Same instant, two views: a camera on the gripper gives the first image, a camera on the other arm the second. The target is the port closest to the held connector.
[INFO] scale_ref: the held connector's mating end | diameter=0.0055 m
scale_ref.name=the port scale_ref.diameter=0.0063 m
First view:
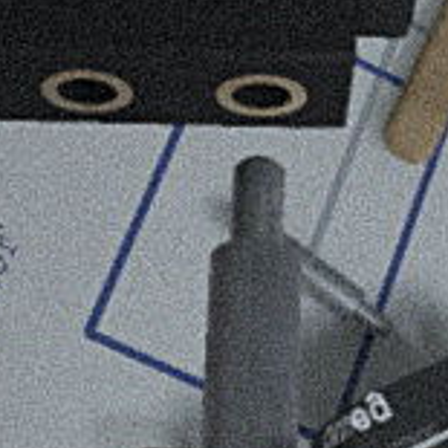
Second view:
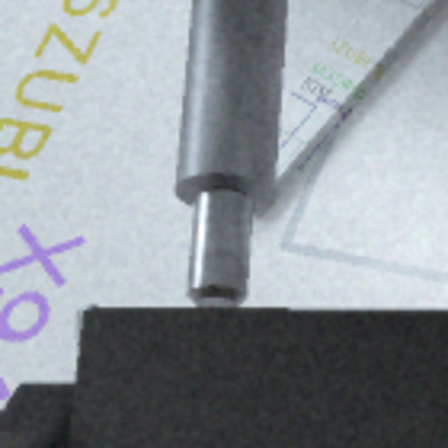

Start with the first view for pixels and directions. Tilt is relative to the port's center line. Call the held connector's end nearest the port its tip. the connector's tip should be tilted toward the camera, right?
yes

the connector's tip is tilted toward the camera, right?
no

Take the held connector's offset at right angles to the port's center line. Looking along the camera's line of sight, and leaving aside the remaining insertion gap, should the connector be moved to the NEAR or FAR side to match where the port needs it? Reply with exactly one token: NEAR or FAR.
NEAR
